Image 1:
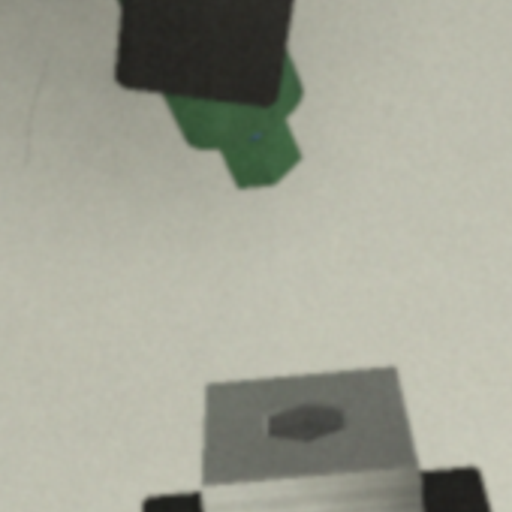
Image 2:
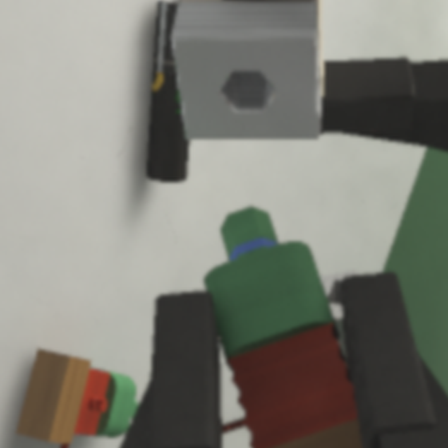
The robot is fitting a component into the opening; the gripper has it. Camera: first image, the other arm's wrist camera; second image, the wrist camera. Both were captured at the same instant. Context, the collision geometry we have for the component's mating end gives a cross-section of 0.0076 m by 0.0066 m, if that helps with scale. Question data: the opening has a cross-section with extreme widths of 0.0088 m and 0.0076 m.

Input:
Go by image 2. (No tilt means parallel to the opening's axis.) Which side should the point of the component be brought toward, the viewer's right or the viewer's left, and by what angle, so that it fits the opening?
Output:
The viewer's right, 20.6°
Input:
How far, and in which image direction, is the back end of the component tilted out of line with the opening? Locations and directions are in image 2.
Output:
20.6° to the right
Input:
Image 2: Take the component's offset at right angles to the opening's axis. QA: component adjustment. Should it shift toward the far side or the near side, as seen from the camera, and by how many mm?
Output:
Near side, 1.2 mm
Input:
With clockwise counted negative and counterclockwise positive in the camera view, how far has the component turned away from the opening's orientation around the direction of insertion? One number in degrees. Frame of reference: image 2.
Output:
+10.4°
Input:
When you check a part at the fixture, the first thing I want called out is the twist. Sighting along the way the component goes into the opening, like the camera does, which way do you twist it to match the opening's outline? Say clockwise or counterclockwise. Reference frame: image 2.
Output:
clockwise
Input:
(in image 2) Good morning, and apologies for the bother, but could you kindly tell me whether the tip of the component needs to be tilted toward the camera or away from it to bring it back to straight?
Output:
Away
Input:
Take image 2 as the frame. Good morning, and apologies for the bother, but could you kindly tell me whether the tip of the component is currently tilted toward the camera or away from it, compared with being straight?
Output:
Toward
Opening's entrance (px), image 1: [305, 419]
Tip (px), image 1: [265, 164]
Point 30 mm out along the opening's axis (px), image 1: [278, 129]
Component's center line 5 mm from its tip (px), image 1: [246, 121]
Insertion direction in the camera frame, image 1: [0.08, 0.88, 0.46]
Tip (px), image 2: [243, 219]
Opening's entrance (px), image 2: [247, 91]
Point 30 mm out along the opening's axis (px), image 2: [230, 226]
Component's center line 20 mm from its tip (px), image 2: [281, 343]
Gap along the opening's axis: 27.3 mm
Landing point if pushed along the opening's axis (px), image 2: [258, 99]
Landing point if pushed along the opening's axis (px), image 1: [291, 428]
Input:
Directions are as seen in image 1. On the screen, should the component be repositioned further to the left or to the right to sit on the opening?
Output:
It should be repositioned further to the right.
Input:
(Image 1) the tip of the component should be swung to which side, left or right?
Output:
left
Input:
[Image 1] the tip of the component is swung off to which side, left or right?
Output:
right
